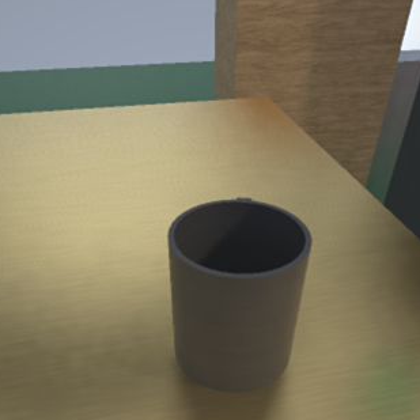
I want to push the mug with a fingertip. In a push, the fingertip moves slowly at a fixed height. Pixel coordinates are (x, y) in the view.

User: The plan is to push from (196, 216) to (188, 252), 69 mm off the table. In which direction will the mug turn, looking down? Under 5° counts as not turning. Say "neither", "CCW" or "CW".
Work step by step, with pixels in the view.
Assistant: In the view, it goes mostly down.
The center of mass is at (235, 298). Projected to the push's height, it's at (237, 264).
The push's line passes left of the center of mass.
Pushing down, left of the center of mass, turns it counterclockwise.
Answer: CCW
